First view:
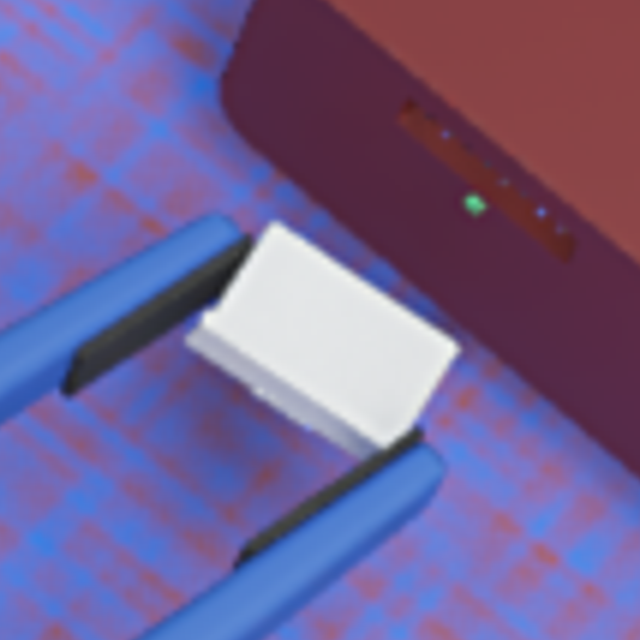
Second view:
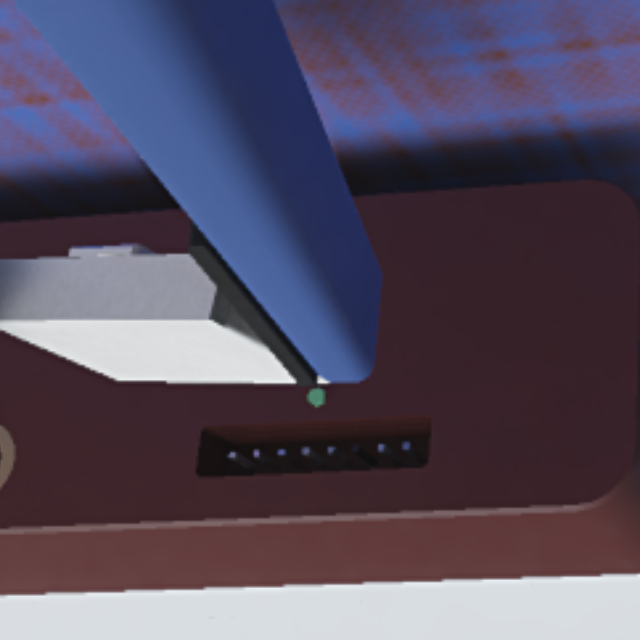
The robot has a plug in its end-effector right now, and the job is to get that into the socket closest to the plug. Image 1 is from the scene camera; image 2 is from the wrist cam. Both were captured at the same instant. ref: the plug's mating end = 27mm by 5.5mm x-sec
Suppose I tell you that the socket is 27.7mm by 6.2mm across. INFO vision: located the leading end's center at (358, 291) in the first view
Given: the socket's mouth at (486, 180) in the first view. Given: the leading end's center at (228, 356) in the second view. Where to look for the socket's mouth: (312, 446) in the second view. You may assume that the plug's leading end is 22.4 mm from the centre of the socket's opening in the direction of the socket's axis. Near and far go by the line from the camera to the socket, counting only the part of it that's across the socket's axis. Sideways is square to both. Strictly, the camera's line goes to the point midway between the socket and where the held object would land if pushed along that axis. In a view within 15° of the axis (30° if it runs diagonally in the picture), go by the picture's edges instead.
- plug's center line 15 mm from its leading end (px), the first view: (301, 382)
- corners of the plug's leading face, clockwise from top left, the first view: (274, 221), (459, 345), (442, 362), (258, 238)
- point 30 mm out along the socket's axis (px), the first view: (328, 328)
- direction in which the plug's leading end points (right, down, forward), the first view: [0.54, -0.74, 0.39]
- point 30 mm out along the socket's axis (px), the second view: (174, 347)
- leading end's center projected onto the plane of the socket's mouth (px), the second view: (324, 429)
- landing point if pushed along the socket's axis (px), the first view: (475, 182)
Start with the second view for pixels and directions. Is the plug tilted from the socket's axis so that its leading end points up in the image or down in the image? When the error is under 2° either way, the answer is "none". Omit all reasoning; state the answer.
up
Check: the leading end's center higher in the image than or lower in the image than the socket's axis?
higher
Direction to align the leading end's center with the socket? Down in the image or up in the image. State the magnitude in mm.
down, 2 mm
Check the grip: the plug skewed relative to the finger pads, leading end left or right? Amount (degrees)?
right, 21°
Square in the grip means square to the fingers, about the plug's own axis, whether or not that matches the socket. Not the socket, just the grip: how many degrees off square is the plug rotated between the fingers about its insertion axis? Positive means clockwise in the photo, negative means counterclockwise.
8°
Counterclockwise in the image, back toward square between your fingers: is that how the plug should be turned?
Yes
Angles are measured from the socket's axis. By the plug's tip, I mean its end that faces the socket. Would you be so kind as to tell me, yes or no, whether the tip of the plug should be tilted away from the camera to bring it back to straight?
Yes
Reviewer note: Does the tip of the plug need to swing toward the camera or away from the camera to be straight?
The tip needs to swing 10° away from the camera.
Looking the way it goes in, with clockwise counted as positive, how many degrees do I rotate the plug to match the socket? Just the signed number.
-8
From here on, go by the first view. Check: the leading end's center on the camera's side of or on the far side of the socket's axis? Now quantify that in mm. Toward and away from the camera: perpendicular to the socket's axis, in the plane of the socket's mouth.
far side, 2 mm
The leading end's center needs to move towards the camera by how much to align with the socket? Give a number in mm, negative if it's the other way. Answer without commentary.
2
